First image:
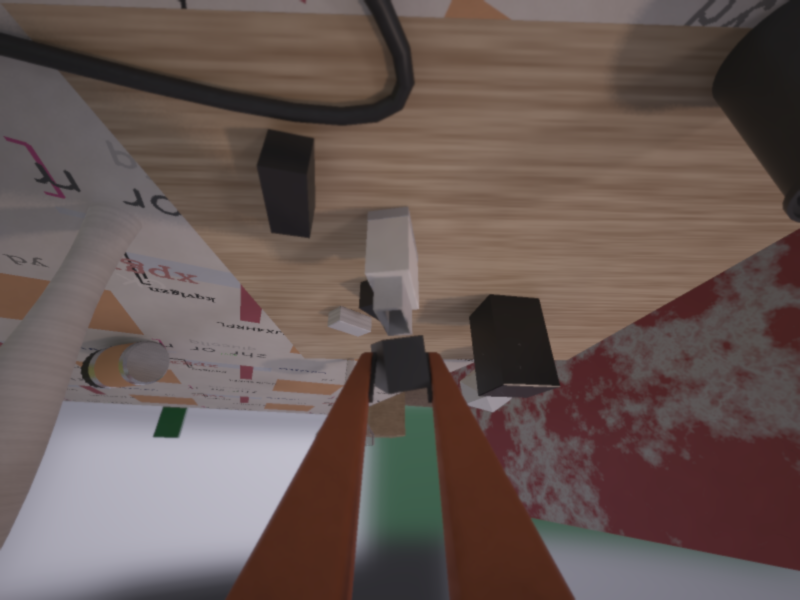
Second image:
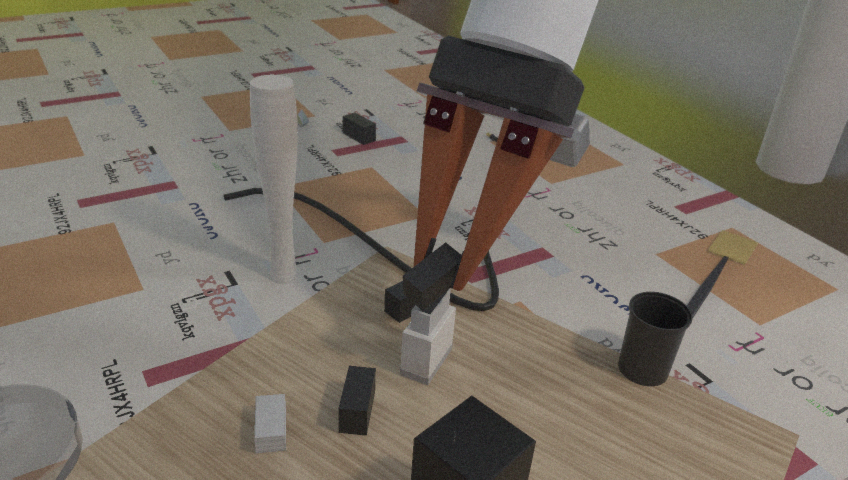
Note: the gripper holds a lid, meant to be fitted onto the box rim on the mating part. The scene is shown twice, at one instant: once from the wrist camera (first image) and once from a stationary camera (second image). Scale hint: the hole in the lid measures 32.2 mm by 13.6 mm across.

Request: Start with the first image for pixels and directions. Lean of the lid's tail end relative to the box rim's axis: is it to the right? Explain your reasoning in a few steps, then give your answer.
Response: Leading end at (393, 340)
10 mm back along its center line: (396, 363)
If it were straight, that would be at (393, 363)
The difference has a component of 3.3 px to the right
At about 2.4 px/mm, that's 3.3 / 2.4 = 1.4 mm
Its tail end leans asin(1.4 / 10) = 8° that way, so its leading end points to the left
=> yes
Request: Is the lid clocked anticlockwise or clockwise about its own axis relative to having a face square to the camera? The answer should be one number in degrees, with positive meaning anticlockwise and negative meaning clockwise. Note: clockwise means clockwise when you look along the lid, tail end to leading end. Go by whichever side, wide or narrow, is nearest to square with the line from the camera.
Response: -12
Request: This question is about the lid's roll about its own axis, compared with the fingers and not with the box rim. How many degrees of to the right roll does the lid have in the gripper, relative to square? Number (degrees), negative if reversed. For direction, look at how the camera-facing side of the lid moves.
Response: 13
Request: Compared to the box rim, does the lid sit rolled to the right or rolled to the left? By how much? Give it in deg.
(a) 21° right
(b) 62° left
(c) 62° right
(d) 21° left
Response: a
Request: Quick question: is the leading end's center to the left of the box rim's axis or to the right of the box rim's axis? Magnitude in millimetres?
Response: 0.3 mm left
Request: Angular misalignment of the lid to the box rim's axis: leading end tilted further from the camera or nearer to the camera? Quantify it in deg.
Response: 18° nearer
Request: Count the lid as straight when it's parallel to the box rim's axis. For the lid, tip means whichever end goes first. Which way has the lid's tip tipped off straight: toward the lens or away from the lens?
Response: Toward the lens, by 18°.
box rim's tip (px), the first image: (394, 323)
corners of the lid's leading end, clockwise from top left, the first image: (370, 344), (381, 339), (423, 334), (402, 340)
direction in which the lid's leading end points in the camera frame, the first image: [-0.13, -0.98, 0.17]
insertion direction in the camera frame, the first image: [0.00, -0.88, 0.47]
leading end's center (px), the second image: (434, 285)
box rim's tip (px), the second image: (431, 299)
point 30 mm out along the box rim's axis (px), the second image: (434, 258)
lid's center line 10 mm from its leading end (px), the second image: (434, 276)
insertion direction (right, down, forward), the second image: [-0.06, 0.84, 0.55]
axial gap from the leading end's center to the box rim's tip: 8.7 mm
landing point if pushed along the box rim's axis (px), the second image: (433, 297)
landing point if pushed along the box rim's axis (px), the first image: (393, 321)
